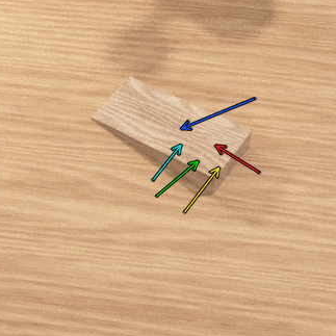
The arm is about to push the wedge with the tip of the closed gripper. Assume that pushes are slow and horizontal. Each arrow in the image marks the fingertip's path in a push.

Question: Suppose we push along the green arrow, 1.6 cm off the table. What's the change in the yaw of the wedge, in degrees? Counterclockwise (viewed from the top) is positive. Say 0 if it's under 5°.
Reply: 18
